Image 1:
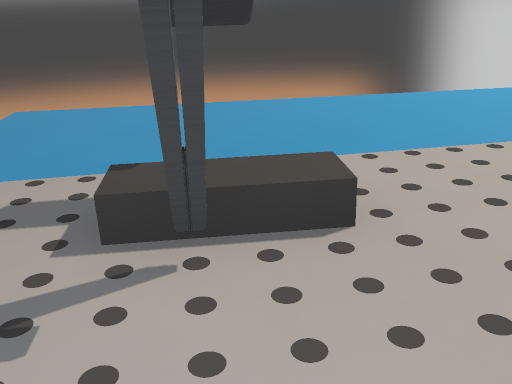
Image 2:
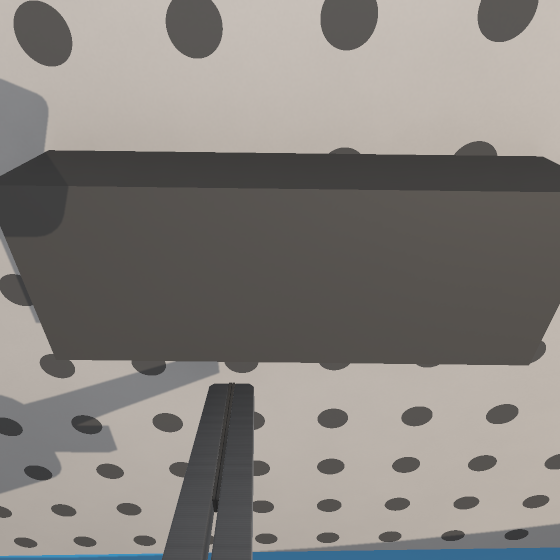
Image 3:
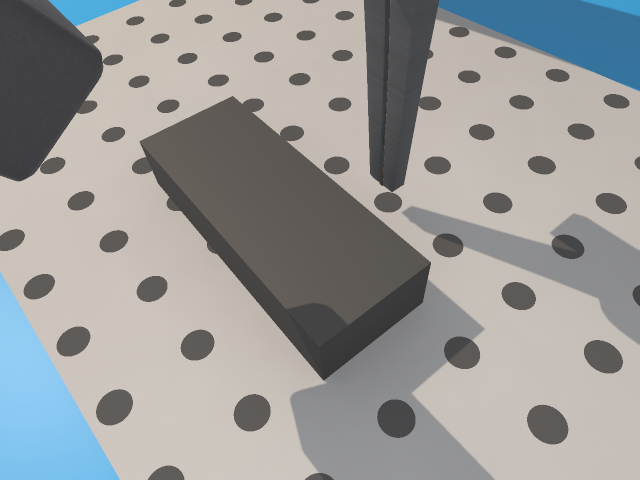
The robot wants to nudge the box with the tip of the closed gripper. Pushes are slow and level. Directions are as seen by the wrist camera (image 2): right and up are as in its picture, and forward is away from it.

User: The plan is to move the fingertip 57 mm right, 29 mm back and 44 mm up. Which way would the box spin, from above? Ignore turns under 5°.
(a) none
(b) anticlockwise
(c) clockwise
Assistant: b

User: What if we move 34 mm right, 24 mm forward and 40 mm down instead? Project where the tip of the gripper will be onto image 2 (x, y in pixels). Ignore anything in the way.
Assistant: (325, 473)

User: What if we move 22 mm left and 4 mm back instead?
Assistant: (164, 392)
